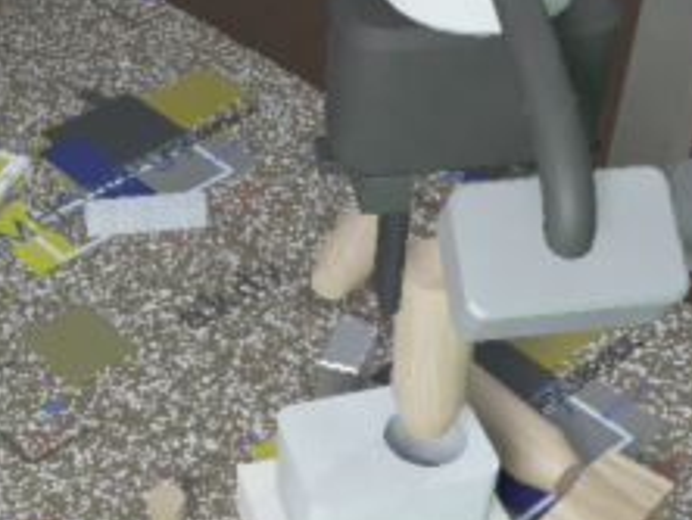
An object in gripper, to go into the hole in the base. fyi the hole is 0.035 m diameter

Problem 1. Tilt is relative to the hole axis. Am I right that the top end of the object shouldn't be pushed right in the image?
No
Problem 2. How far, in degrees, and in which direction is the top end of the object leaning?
2° to the left
